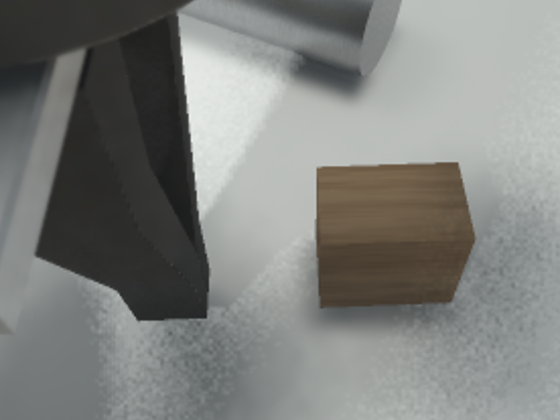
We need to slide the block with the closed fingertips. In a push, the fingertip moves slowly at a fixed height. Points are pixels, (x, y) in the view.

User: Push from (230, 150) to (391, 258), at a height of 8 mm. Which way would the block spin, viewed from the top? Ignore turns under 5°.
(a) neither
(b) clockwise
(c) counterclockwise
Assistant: c
